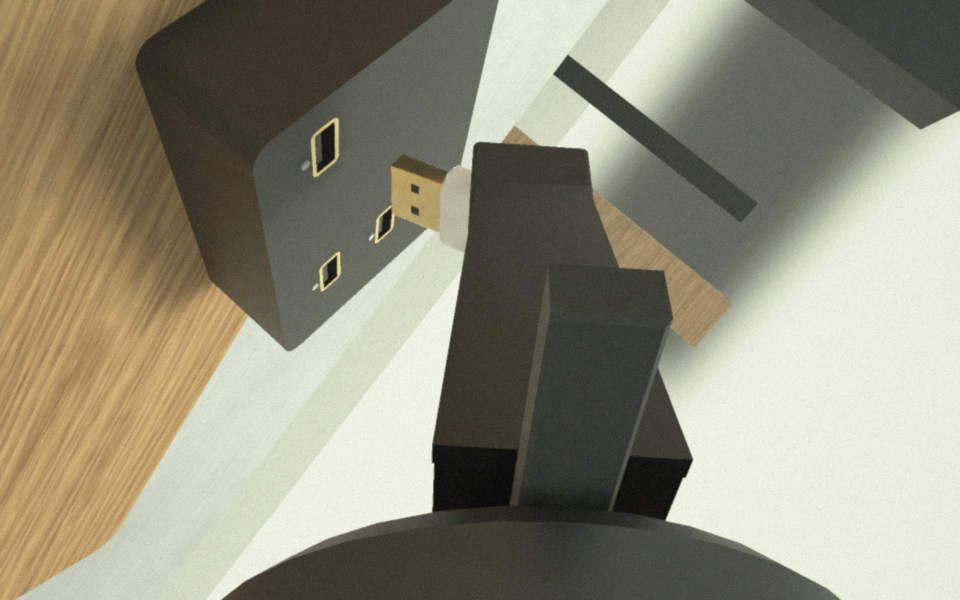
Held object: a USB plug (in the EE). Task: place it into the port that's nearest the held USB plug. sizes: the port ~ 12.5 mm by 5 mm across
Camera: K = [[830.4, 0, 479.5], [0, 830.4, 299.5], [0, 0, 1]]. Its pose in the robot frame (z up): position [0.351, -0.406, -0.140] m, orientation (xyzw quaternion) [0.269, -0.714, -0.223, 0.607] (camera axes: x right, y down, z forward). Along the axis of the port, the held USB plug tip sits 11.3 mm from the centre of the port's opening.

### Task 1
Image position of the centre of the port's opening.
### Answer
x=325, y=148
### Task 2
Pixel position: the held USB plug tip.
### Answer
x=396, y=184
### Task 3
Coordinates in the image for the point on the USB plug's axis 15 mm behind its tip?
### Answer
x=462, y=210
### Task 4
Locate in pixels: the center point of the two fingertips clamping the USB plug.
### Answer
x=521, y=222
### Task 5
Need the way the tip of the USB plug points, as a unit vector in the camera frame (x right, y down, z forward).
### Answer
[-0.87, -0.38, 0.31]
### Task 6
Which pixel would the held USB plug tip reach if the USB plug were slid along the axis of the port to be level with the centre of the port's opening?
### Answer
x=355, y=149
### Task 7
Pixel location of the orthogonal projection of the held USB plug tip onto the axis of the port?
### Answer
x=369, y=185
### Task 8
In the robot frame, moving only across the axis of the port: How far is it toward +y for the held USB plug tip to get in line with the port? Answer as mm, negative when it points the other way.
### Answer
4.1
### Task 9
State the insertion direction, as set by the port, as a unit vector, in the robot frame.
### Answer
[0.00, 0.00, -1.00]
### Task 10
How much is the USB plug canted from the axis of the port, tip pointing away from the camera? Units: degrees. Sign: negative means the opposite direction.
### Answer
9
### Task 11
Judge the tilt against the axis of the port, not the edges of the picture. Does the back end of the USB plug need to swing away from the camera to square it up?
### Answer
Yes
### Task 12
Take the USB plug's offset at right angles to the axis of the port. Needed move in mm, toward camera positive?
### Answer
11.3 mm
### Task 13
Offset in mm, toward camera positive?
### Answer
-11.3 mm
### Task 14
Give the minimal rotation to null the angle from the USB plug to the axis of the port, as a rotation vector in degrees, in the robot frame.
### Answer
[-17, -9, 0]
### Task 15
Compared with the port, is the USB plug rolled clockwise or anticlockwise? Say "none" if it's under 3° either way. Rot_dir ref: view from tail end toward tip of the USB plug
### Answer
clockwise
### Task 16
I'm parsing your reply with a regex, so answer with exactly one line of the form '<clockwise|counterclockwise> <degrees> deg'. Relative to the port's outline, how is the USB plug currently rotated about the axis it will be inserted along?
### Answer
clockwise 15 deg
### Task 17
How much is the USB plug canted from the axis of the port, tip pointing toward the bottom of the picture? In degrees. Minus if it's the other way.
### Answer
17
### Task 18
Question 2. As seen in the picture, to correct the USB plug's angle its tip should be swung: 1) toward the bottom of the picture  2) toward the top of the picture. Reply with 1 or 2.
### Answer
2
